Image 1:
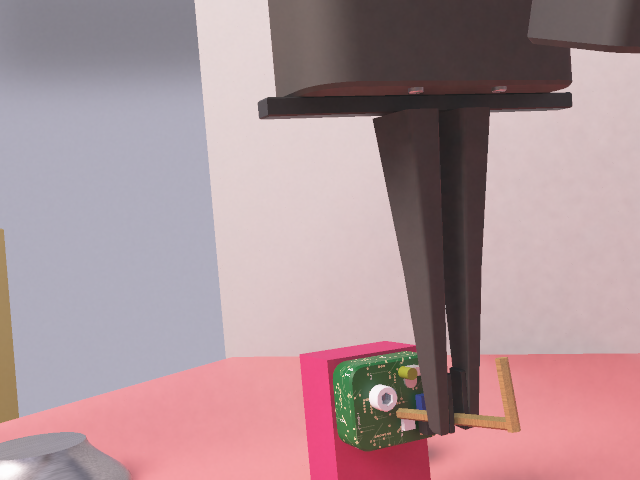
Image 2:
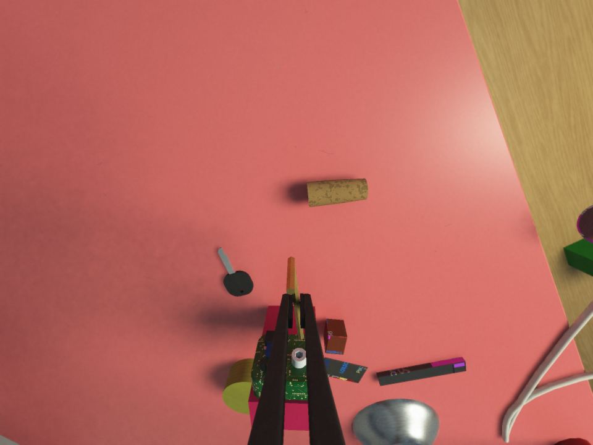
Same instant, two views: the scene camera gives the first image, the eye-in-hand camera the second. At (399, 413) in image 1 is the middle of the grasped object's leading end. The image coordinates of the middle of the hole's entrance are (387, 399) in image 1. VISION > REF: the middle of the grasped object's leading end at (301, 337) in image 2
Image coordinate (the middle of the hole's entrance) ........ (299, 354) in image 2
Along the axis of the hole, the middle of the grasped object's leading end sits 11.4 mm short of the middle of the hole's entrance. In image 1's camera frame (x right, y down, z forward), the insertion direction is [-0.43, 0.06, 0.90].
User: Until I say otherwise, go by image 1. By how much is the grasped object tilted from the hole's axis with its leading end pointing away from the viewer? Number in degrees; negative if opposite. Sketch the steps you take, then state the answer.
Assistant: If it were straight, the grasped object would be seen about 33° from end-on
It's seen about 36° from end-on
Its tail end leans 36 - 33 = 3° away from the viewer, so its leading end points toward the viewer
Final answer: -3
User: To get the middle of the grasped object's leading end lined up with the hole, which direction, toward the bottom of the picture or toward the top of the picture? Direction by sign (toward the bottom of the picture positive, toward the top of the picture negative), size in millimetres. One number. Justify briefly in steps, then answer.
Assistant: Leading end at (399, 413), hole at (387, 399)
Gap along the axis ≈ 11.4 mm
Pushed straight in, it lands at (385, 408)
Its miss has a component of 10.0 px toward the bottom of the picture
Scale that way ≈ 2.43 px/mm
Offset = 10.0 / 2.43 = 4.1 mm
Final answer: -4.1
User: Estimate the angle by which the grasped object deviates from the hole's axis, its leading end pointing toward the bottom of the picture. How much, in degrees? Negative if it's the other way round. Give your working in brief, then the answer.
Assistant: Leading end at (399, 413)
50 mm back along its center line: (486, 421)
If it were straight, that would be at (477, 437)
The difference has a component of 17.5 px toward the top of the picture
At about 2.98 px/mm, that's 17.5 / 2.98 = 5.9 mm
Its tail end leans asin(5.9 / 50) = 7° that way, so its leading end points toward the bottom of the picture
Final answer: 7
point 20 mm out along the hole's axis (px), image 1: (413, 406)
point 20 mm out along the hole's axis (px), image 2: (299, 332)
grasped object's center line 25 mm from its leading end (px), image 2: (297, 310)
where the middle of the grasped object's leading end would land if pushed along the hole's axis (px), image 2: (301, 349)
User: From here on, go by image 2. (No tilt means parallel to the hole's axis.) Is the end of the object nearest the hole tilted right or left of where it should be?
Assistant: right
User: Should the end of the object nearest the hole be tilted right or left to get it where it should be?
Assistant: left
